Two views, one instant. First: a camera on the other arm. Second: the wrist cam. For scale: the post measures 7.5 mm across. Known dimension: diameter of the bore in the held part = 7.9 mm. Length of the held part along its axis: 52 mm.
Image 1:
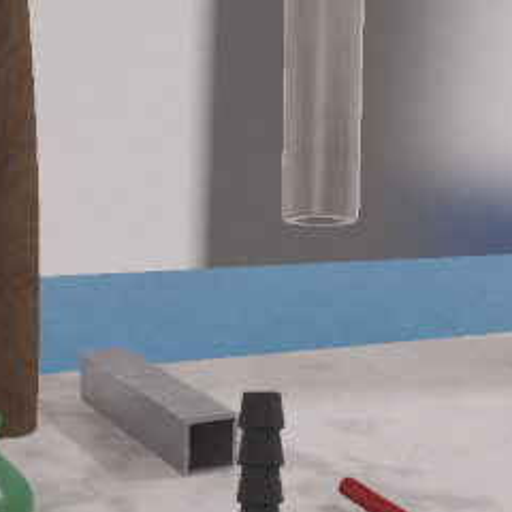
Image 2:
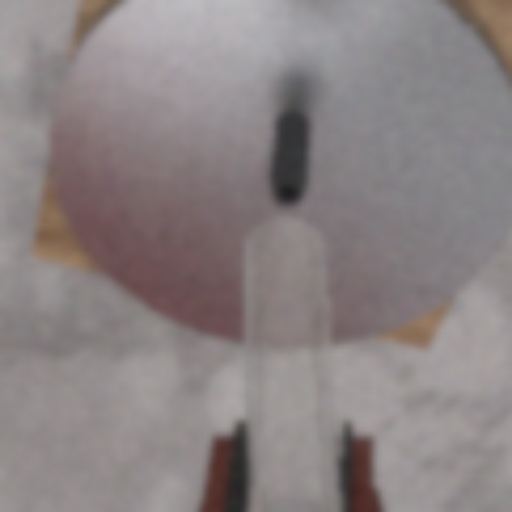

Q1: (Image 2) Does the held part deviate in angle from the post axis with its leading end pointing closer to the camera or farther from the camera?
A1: closer
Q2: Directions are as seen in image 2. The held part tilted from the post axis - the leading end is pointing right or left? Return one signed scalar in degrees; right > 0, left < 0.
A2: -4
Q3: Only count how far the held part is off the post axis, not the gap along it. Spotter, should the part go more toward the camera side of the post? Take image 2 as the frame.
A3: No
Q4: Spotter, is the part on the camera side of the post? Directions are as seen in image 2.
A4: Yes
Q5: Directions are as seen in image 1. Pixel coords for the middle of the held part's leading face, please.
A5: [320, 220]
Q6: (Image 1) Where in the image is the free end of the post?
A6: [261, 392]
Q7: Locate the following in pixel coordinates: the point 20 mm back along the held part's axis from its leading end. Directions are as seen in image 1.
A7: [322, 85]
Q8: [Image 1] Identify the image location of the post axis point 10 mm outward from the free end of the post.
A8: [263, 326]
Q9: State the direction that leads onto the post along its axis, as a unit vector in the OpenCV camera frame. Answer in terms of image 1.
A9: [-0.02, 1.00, 0.07]
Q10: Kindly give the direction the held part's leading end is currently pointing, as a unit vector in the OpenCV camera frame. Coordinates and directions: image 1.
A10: [-0.01, 0.99, 0.14]
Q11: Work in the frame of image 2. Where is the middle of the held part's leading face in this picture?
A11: [284, 245]
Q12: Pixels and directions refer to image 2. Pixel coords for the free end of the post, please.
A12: [287, 193]
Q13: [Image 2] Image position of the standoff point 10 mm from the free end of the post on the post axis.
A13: [285, 227]
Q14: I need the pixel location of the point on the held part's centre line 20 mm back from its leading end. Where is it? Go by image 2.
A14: [287, 335]
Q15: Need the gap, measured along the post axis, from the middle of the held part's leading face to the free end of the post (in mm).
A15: 26.6
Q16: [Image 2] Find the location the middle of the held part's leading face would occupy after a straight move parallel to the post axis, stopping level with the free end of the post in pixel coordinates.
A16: [291, 151]
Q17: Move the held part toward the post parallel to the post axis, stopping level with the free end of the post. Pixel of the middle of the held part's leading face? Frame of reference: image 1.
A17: [316, 393]
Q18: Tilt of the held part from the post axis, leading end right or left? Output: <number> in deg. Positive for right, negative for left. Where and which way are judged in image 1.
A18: 0
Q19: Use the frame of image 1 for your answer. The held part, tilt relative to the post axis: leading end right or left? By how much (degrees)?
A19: 0 degrees
